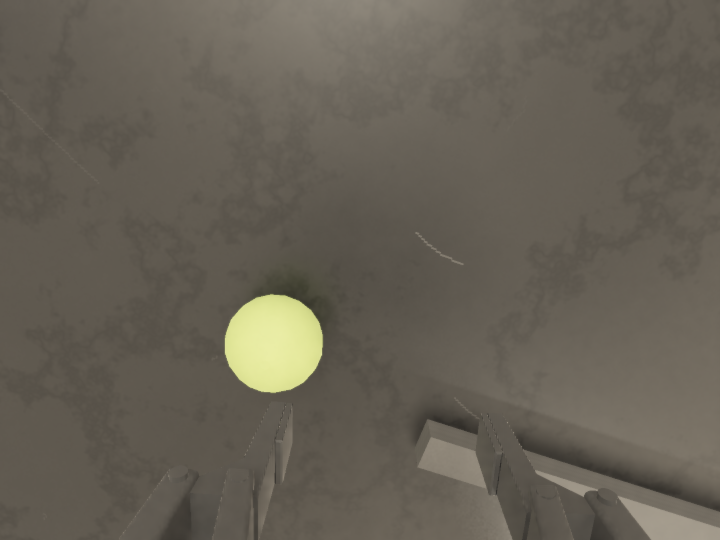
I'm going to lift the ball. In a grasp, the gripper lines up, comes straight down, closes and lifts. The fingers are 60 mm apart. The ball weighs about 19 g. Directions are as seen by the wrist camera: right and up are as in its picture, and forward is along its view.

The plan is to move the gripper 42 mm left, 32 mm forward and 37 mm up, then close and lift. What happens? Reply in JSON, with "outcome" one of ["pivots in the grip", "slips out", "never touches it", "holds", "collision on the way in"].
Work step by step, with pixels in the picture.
Open fingertips: (195, 302) and (349, 310)
Their height above the table: 24 mm
Way in: clear.
The fingers overlap it by 12 mm from their tips.
They meet a corner or a slope.
That's too steep for friction to hold.
Answer: {"outcome": "slips out"}

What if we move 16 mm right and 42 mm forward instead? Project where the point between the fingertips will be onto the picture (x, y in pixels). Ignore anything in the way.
(418, 395)

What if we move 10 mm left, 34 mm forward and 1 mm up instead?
(354, 397)

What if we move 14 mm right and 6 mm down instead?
(427, 446)

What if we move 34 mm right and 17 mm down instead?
(488, 479)

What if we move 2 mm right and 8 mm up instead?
(391, 401)

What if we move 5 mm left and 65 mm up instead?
(370, 227)
